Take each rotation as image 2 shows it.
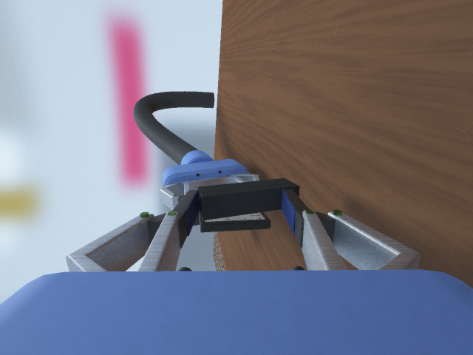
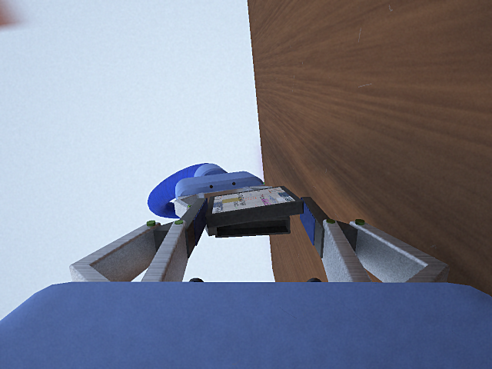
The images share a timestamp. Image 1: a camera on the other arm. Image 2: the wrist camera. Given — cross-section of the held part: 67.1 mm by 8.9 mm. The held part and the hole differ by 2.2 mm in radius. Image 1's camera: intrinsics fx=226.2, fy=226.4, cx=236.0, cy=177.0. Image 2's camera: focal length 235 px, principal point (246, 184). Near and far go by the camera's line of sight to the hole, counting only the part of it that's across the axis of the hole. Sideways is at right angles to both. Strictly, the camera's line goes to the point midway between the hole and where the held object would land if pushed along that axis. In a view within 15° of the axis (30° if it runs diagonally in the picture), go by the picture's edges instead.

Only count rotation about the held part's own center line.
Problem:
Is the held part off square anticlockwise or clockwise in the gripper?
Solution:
anticlockwise
